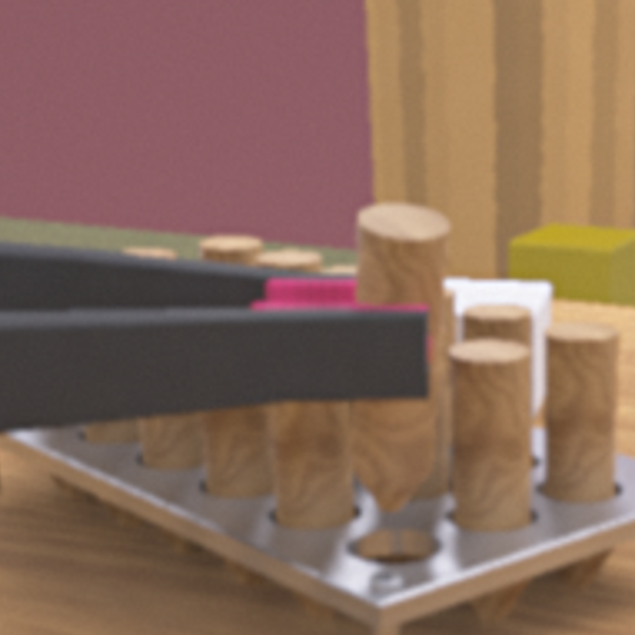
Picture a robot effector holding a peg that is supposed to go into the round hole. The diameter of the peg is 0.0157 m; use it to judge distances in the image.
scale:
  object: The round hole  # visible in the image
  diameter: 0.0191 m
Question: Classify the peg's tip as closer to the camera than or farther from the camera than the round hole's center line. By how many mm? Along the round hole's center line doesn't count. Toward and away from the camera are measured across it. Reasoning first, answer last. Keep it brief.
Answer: Tip at [389, 506], round hole at [394, 546]
Gap along the axis ≈ 6.8 mm
Pushed straight in, it lands at [390, 539]
Its miss has a component of 8.0 px farther from the camera
Scale that way ≈ 1.84 px/mm
Offset = 8.0 / 1.84 = 4.3 mm
So: farther, 4.3 mm
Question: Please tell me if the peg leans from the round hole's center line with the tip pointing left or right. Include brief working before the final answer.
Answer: Tip at [389, 506]
50 mm back along its center line: [402, 259]
If it were straight, that would be at [377, 242]
The difference has a component of 24.0 px right
At about 5.69 px/mm, that's 24.0 / 5.69 = 4.2 mm
Its upper end leans asin(4.2 / 50) = 5° that way, so its tip points left
So: left
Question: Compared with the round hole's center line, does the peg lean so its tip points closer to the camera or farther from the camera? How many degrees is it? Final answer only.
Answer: farther, 11 degrees
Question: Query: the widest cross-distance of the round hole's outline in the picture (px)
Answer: 99 px
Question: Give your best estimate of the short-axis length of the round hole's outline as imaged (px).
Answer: 36 px
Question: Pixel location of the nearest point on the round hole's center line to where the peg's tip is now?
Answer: [393, 513]
